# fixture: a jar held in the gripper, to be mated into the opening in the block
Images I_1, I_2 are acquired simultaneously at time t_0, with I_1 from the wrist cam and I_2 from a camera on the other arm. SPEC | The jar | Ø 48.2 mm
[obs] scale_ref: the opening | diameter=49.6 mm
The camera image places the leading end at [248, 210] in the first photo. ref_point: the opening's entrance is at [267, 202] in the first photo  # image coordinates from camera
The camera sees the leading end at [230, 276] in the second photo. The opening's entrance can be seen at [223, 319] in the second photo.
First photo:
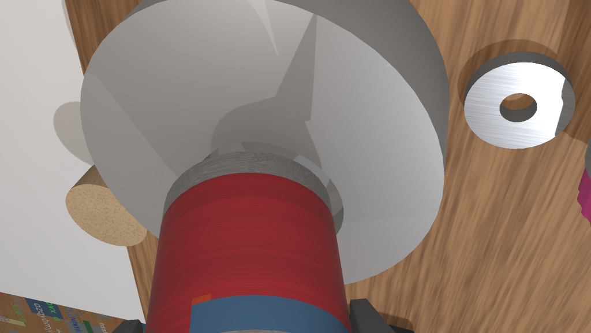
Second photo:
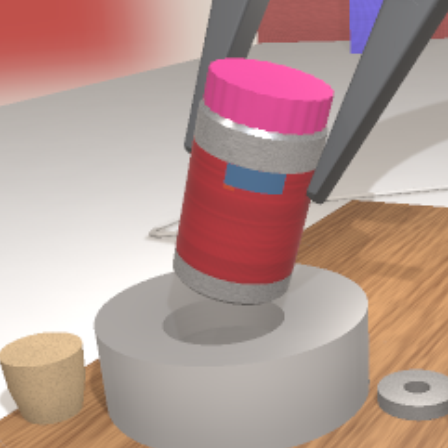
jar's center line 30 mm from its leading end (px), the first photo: [249, 295]
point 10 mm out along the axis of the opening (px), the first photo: [259, 225]
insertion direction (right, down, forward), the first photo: [0.24, -0.64, 0.73]
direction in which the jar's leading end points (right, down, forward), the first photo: [-0.07, -0.65, 0.75]
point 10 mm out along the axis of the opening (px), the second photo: [221, 296]
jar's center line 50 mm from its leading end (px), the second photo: [254, 161]
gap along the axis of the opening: 15 mm
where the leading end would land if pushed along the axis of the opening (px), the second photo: [233, 309]
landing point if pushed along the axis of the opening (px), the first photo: [262, 178]
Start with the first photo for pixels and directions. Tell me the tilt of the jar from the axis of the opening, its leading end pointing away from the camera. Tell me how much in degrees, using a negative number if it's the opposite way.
6
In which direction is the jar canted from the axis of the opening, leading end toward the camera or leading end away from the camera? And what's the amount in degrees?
away, 6 degrees
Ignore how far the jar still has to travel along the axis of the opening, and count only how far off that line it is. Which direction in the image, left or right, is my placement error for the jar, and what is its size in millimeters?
Left, 5 mm
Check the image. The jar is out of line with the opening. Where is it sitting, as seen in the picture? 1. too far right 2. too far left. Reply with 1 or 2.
2
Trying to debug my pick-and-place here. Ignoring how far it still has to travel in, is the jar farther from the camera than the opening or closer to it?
Closer
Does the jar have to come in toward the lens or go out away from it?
out
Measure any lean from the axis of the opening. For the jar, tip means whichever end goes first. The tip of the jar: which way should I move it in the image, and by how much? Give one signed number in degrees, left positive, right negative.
-16°
